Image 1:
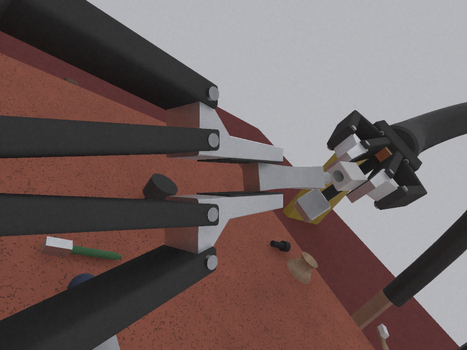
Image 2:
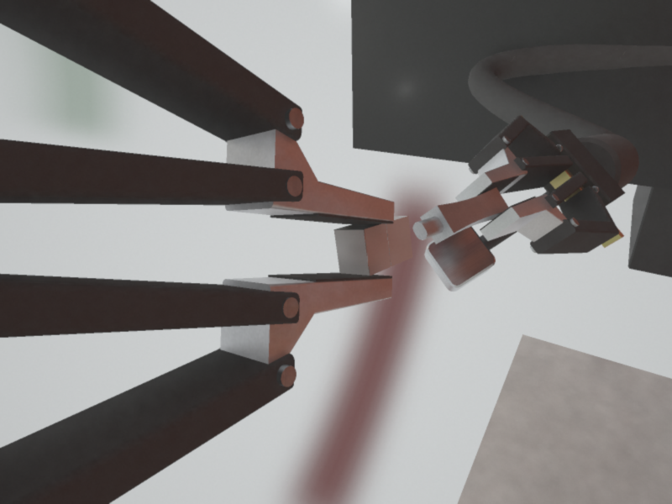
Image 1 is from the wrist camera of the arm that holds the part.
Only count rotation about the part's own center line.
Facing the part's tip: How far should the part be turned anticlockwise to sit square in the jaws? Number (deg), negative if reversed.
6

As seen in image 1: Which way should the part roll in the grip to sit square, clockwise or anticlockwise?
clockwise

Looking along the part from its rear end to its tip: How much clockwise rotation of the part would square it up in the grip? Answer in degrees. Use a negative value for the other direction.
6

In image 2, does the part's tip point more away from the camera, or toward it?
toward
